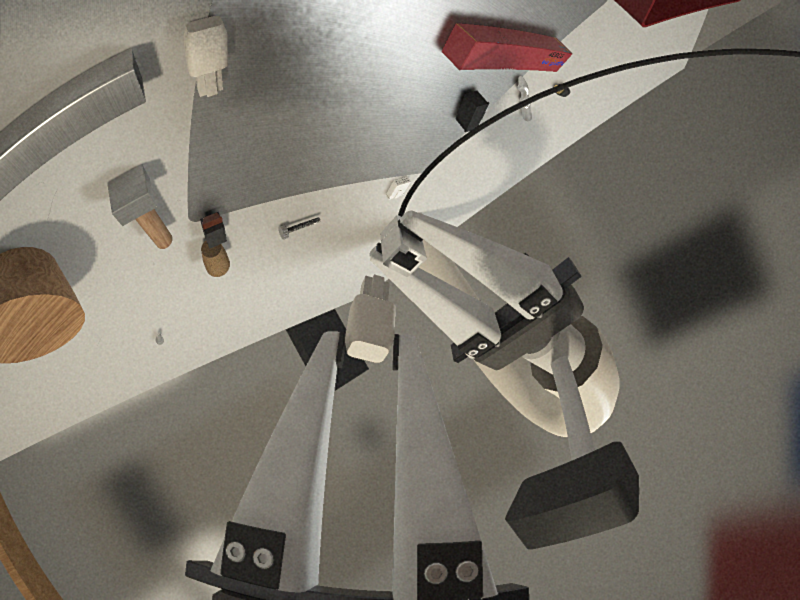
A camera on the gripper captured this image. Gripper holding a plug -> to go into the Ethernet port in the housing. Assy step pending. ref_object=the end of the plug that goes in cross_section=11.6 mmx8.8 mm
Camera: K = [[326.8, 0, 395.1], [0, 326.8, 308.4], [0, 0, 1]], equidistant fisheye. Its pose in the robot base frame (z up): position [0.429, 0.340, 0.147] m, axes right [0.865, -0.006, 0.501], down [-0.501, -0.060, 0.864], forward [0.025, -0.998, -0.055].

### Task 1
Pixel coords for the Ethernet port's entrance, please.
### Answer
(405, 261)
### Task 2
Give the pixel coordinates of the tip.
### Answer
(375, 283)
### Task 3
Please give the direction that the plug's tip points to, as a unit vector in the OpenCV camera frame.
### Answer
[0.04, -0.74, 0.67]
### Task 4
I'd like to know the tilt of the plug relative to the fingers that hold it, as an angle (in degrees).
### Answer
1°
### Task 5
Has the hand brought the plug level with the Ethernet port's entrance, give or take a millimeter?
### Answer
no
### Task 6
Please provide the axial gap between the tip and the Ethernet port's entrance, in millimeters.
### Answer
4.3 mm
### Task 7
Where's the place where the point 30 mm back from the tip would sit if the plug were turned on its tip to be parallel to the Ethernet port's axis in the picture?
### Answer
(379, 336)
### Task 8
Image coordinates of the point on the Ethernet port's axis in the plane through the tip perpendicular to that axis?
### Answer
(406, 267)
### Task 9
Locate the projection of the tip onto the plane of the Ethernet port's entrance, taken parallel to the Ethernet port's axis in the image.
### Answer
(374, 277)
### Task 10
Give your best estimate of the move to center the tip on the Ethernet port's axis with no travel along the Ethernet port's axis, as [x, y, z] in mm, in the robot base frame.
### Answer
[15.3, 6.1, 1.6]
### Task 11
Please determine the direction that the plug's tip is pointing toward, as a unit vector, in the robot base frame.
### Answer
[0.42, -0.62, -0.66]
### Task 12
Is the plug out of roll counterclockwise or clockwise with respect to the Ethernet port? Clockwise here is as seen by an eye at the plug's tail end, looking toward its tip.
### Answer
counterclockwise
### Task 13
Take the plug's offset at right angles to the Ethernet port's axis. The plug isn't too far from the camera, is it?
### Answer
Yes, it is.
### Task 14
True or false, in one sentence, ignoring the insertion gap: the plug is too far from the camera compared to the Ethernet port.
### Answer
True, it is too far from the camera.
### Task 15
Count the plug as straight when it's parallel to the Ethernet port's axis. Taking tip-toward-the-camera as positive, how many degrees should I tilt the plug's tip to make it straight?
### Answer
2 degrees
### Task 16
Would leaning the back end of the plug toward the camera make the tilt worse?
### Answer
Yes
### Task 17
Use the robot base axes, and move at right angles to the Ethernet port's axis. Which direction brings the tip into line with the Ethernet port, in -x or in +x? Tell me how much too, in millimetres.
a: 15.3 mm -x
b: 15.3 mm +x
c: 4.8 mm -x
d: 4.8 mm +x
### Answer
b
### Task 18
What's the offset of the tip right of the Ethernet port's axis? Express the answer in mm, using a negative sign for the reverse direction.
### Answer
-14.7
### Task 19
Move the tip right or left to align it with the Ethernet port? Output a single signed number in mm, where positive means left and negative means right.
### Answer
-14.7
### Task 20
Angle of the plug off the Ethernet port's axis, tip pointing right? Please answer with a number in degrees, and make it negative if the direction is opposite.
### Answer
+7
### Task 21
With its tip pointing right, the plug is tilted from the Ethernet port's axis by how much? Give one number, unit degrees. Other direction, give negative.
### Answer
+7
